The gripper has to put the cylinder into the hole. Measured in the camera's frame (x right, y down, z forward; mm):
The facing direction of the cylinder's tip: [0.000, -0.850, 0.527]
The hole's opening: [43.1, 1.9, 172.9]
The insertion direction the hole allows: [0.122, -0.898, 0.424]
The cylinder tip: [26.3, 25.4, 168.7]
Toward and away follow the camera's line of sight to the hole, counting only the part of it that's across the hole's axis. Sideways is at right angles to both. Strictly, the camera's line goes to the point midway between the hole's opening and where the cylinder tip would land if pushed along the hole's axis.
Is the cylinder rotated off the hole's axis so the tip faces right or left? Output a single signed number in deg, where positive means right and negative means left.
-8
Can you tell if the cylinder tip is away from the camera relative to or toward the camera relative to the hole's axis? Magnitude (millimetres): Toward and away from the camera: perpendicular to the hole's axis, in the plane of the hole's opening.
away, 3.9 mm
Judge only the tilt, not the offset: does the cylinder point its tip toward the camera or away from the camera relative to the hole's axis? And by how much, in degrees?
away, 5°
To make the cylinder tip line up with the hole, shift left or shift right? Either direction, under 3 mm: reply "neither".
right
